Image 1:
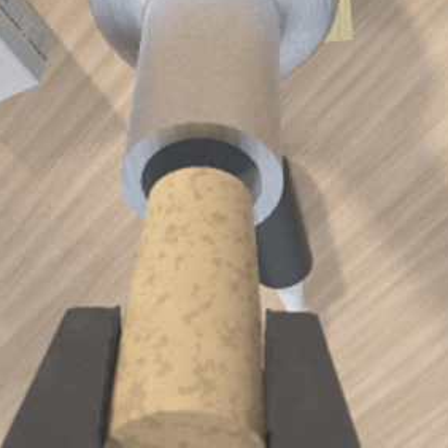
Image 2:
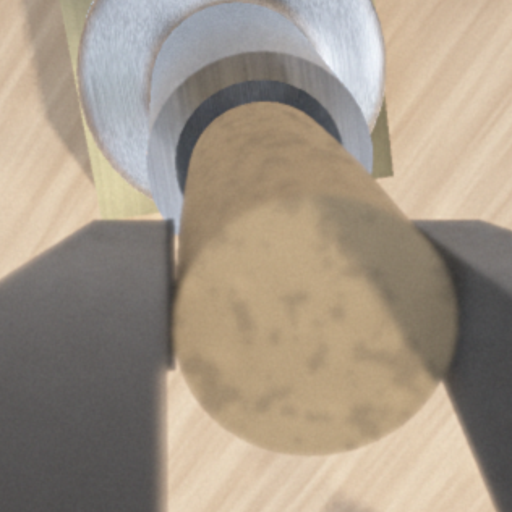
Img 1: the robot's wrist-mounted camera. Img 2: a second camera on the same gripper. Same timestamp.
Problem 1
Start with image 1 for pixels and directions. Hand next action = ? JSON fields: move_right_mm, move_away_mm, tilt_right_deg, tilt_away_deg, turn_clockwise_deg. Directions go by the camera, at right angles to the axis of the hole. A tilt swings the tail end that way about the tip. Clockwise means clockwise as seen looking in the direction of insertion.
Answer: {"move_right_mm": 0.0, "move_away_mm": 0.0, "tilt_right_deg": 0, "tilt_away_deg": -1, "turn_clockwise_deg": 0}
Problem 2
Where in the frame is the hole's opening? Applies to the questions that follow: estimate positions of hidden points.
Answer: (201, 183)
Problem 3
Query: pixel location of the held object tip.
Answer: (200, 204)
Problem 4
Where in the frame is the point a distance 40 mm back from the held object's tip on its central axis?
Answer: (186, 433)
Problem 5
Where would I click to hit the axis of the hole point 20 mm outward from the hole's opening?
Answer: (195, 279)
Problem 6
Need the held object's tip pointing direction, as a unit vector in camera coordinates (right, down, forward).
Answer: [-0.02, -0.63, 0.78]
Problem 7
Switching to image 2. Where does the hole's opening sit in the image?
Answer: (259, 162)
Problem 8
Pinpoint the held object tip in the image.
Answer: (262, 173)
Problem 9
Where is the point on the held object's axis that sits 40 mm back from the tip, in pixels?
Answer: (309, 312)
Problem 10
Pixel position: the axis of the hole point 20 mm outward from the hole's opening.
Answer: (276, 217)
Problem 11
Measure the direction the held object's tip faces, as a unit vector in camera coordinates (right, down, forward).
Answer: [0.00, -0.26, 0.97]
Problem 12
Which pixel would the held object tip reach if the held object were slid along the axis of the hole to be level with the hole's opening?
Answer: (259, 162)
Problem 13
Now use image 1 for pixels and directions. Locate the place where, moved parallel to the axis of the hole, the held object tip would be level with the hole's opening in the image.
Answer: (202, 183)
